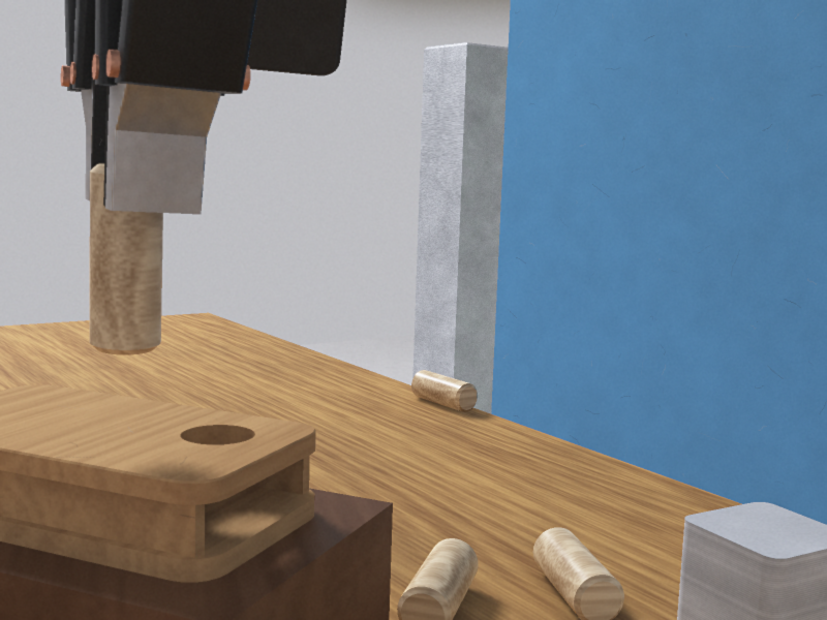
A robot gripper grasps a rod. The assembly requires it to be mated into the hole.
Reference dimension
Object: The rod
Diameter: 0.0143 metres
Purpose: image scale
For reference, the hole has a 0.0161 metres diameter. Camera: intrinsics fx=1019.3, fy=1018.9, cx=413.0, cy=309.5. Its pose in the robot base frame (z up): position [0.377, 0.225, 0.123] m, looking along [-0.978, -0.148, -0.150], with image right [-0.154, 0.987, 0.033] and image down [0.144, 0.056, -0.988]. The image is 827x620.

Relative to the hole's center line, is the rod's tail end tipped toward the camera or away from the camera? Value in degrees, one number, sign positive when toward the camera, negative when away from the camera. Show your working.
If it were straight, the rod would be seen about 79° from end-on
It's seen about 76° from end-on
Its tail end leans 79 - 76 = 3° toward the camera, so its leading end points away from the camera
Final answer: 3
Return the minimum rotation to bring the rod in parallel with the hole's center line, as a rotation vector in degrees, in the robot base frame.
[2, -2, 0]
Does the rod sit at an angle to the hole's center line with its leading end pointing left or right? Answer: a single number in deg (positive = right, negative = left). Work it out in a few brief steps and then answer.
Leading end at (125,348)
20 mm back along its center line: (126,252)
If it were straight, that would be at (124,252)
The difference has a component of 2.2 px right
At about 5.08 px/mm, that's 2.2 / 5.08 = 0.4 mm
Its tail end leans asin(0.4 / 20) = 1° that way, so its leading end points left
Final answer: -1
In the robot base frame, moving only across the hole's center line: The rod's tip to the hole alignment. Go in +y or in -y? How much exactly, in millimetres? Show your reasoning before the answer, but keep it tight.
Move right ≈ 19.1 mm, along [-0.38, 0.93, 0.00]
Move away from the camera ≈ 3.3 mm, along [-0.93, -0.38, 0.00]
y: 19.1 × 0.93 + 3.3 × -0.38 = 16.5 mm
Final answer: +y, 16.5 mm
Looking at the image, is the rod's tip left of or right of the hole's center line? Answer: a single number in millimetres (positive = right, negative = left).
-19.1
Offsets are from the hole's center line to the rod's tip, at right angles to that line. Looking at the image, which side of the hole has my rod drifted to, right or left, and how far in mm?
Left, 19.1 mm
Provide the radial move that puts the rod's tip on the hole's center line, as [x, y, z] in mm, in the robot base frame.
[-10.2, 16.5, 0.0]
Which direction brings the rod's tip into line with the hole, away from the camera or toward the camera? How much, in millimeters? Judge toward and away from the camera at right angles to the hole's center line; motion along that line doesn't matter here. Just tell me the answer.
Away, 3.3 mm
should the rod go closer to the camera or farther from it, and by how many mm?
farther from the camera, 3.3 mm
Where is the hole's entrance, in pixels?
(218,434)
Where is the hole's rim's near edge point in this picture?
(219,444)
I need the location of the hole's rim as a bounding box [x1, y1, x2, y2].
[180, 424, 255, 444]
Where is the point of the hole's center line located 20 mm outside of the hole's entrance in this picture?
(218,344)
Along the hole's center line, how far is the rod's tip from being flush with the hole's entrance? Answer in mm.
20.0 mm
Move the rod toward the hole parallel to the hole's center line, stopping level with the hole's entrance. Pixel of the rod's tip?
(126,441)
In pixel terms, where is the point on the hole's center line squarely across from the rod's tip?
(218,344)
